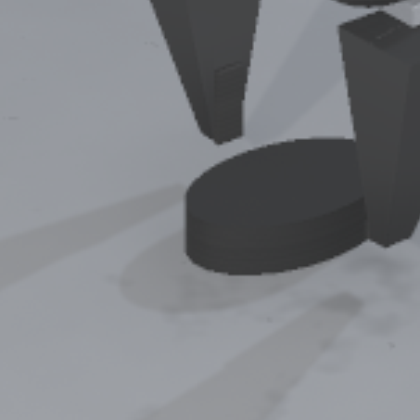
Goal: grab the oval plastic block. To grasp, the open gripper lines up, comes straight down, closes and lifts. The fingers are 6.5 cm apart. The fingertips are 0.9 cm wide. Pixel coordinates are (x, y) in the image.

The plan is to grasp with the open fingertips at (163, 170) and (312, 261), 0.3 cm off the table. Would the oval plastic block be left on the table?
No
